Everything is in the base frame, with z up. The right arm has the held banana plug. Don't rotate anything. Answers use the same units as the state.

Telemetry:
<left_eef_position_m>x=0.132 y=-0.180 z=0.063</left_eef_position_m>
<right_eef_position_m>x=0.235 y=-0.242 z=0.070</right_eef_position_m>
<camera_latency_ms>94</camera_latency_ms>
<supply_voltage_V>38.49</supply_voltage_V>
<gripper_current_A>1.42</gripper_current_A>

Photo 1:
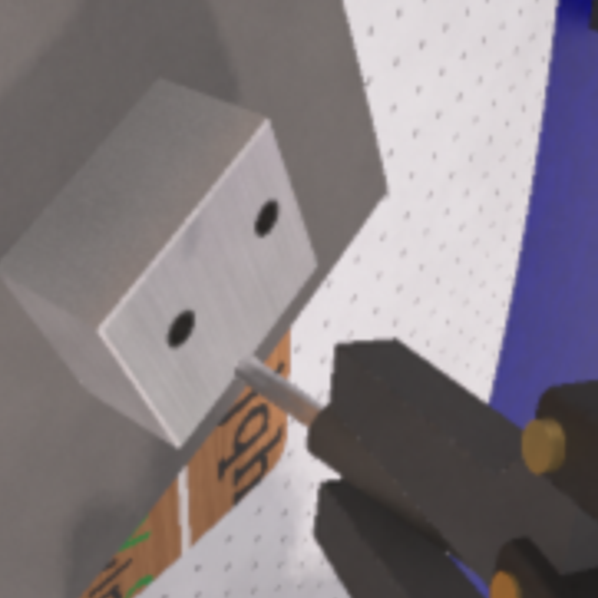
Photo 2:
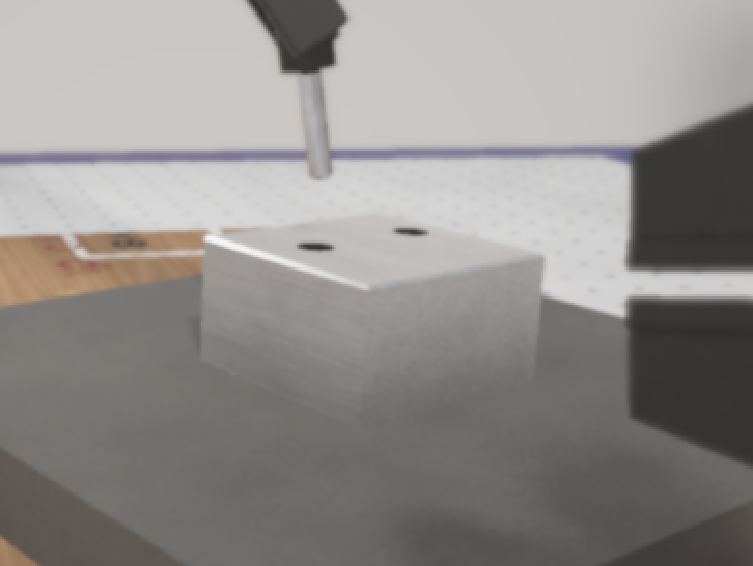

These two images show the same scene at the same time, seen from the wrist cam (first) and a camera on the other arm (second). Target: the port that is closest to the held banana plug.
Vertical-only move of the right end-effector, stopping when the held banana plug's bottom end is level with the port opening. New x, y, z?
x=0.235 y=-0.242 z=0.058
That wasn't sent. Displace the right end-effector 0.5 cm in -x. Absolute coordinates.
x=0.230 y=-0.242 z=0.070
